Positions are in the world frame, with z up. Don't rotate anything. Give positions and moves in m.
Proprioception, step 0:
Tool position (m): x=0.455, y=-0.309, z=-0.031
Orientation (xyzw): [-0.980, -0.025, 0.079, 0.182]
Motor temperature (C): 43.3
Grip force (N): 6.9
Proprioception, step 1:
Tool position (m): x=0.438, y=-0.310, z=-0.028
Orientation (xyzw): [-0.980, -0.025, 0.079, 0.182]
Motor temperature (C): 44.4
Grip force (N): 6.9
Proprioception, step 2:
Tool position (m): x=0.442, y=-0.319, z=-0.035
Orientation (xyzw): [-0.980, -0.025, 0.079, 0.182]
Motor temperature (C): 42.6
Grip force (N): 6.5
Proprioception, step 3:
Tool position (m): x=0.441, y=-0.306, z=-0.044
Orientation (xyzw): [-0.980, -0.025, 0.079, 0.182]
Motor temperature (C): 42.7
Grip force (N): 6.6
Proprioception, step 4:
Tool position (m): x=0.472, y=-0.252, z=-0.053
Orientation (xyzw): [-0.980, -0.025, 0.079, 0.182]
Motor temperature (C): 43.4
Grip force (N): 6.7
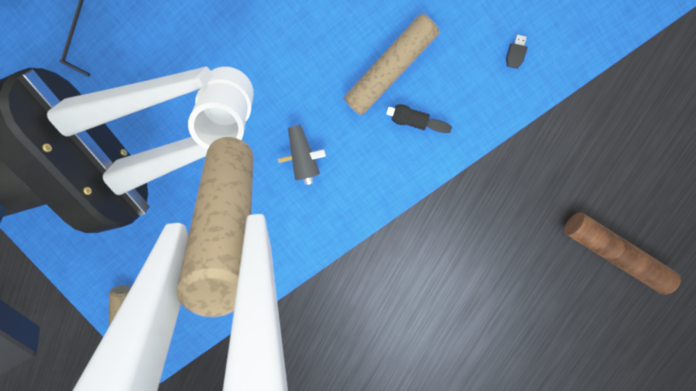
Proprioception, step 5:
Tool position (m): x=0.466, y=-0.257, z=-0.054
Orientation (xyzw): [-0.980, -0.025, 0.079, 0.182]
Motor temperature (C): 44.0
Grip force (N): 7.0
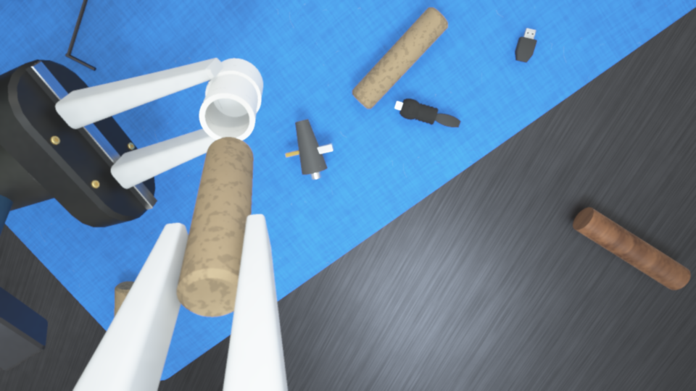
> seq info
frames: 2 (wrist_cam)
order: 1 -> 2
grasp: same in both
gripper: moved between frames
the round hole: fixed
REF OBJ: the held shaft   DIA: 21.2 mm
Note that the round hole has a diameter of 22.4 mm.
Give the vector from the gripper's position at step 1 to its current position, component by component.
x=0.028, y=0.053, z=-0.026
